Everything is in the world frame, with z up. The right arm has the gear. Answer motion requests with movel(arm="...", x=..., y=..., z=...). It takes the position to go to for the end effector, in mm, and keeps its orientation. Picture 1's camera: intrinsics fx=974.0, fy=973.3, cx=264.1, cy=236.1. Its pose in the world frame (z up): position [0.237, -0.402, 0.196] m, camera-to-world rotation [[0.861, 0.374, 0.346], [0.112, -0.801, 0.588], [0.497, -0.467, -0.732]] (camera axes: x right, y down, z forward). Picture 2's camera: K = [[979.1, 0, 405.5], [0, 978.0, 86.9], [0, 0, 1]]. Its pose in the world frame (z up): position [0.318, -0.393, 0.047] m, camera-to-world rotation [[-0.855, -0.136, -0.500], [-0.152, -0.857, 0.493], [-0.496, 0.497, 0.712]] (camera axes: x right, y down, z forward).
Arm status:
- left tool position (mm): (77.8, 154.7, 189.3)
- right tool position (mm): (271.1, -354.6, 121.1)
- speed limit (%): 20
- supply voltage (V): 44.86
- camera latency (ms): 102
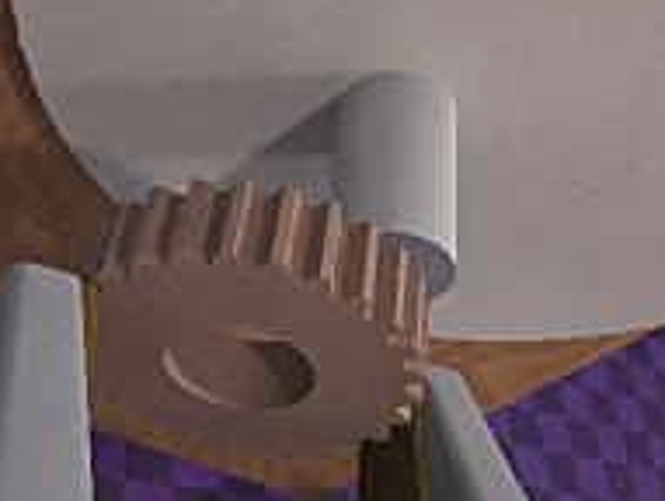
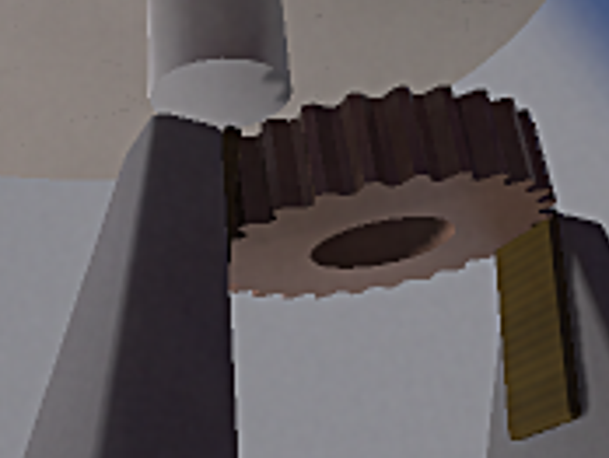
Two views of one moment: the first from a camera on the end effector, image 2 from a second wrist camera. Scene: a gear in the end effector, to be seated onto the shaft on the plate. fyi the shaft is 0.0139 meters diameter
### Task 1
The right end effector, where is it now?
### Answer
(271.1, -354.6, 121.1)
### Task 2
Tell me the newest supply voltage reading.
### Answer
44.86 V
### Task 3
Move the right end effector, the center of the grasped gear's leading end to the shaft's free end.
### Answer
movel(arm="right", x=284.9, y=-346.8, z=124.2)
